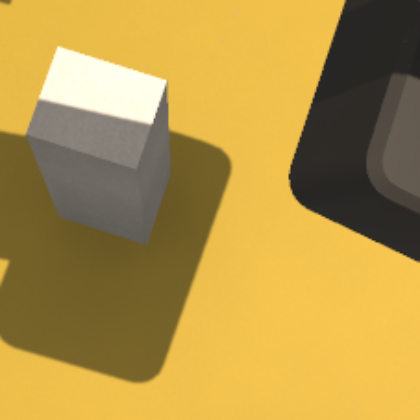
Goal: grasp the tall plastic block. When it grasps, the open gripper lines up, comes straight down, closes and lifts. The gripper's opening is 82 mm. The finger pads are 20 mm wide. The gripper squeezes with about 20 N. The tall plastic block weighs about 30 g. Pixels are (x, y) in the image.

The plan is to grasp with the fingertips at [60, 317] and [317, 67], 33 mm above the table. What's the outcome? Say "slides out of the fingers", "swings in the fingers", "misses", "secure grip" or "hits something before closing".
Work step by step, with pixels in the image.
Way in: clear.
The fingers overlap it by 44 mm from their tips.
They meet a corner or a slope.
That's too steep for friction to hold.
Answer: slides out of the fingers
